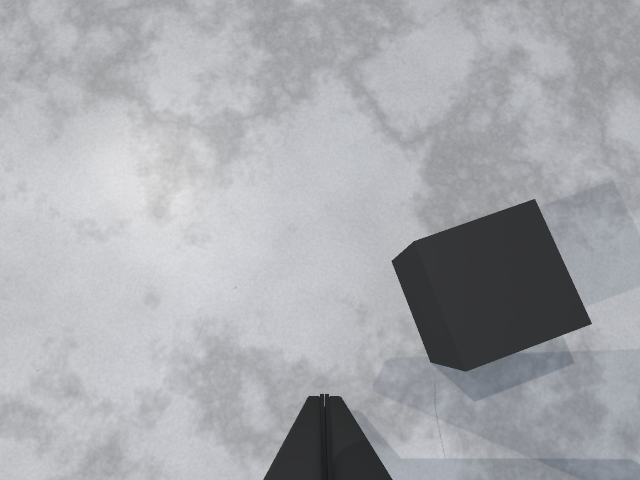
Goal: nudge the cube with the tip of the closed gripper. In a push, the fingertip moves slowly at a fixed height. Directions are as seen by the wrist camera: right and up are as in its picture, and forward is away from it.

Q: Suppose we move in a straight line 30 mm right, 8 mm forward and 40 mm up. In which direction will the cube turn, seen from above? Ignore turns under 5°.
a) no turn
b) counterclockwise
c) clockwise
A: c

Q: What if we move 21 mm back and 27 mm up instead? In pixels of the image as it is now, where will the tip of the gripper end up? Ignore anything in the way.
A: (325, 304)
